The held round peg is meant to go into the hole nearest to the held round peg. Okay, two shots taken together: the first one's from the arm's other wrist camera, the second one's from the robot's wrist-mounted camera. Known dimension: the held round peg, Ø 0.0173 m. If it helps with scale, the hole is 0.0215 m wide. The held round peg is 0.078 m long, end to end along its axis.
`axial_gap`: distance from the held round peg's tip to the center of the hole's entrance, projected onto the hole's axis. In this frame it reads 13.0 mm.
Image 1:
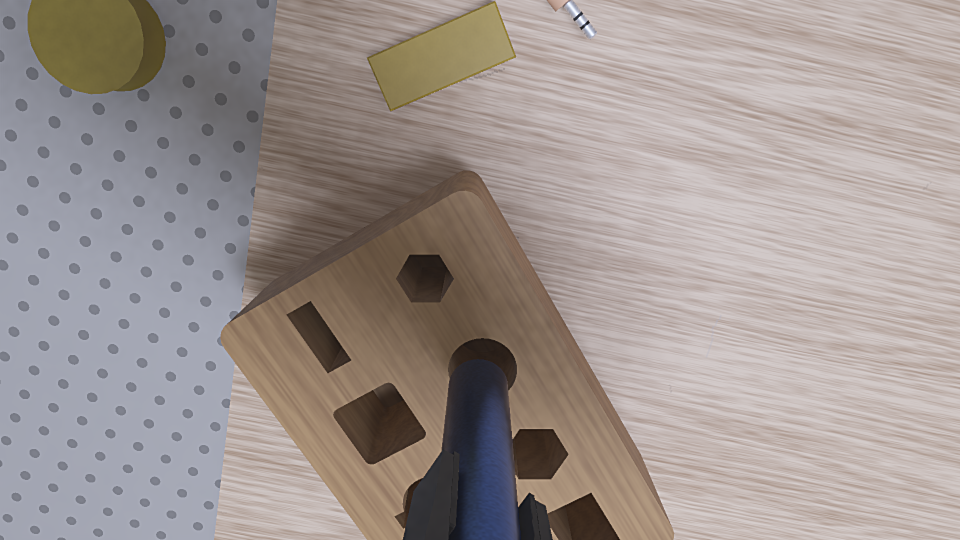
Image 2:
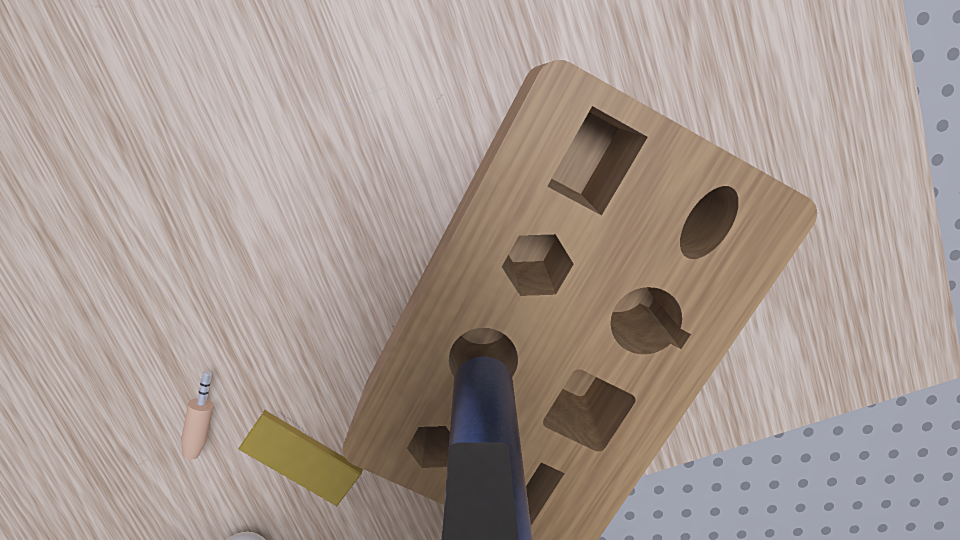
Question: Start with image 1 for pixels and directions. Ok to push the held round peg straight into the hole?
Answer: Yes. It's lined up and straight, so guide it straight in.
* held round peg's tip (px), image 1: (478, 386)
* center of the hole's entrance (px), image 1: (482, 370)
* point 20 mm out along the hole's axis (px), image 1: (482, 401)
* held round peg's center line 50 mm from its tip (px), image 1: (476, 492)
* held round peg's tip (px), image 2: (483, 383)
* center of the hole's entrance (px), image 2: (483, 360)
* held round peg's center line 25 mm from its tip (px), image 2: (484, 428)
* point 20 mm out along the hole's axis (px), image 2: (484, 389)
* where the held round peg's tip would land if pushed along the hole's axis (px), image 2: (482, 365)
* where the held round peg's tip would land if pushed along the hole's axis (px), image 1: (478, 367)
